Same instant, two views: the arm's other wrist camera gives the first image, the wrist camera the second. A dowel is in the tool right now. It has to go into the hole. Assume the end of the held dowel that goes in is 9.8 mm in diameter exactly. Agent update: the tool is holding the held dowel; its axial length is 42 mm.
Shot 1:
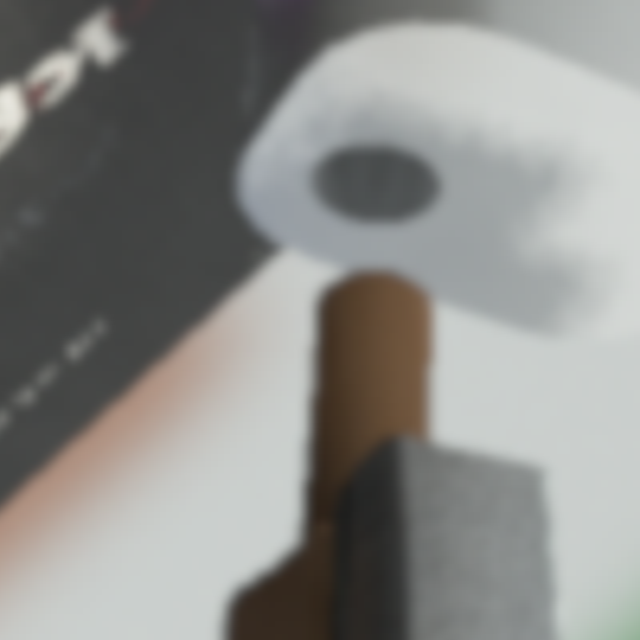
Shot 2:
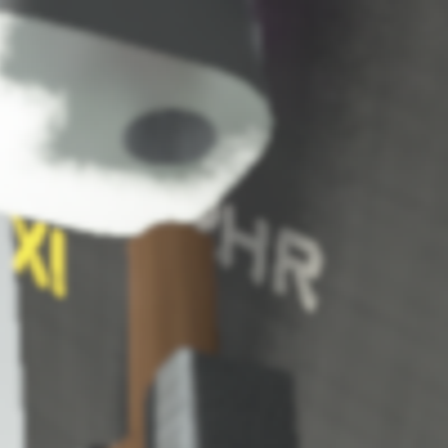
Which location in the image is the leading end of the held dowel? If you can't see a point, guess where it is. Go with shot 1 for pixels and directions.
[375, 292]
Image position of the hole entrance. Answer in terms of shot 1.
[375, 185]
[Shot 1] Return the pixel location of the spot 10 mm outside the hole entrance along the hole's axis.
[370, 280]
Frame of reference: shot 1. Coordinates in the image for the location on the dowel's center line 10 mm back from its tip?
[370, 395]
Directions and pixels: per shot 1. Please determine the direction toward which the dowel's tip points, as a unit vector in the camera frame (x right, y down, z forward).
[0.16, -0.88, 0.45]
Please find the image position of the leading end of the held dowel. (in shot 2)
[170, 232]
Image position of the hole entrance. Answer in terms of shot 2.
[169, 138]
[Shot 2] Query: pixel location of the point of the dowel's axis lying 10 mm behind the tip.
[173, 311]
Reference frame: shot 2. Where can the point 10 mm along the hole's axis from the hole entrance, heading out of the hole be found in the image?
[174, 208]
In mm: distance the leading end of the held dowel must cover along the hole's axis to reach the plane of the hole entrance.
12 mm
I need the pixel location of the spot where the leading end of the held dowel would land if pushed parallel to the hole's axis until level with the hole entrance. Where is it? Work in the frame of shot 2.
[165, 146]
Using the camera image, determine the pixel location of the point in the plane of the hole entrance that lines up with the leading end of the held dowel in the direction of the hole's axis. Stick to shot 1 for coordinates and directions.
[381, 173]
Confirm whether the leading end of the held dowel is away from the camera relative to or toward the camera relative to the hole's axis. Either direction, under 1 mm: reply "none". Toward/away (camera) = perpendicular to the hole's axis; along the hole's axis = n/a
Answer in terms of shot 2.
Away
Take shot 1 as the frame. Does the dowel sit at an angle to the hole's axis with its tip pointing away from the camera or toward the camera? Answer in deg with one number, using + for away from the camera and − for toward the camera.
2
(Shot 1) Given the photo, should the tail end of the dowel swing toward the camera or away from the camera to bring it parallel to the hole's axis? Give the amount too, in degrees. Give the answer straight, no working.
2° away
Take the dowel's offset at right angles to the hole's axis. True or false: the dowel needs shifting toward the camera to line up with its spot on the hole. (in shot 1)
False
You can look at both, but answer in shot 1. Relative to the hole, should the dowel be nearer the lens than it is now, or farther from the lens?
Farther
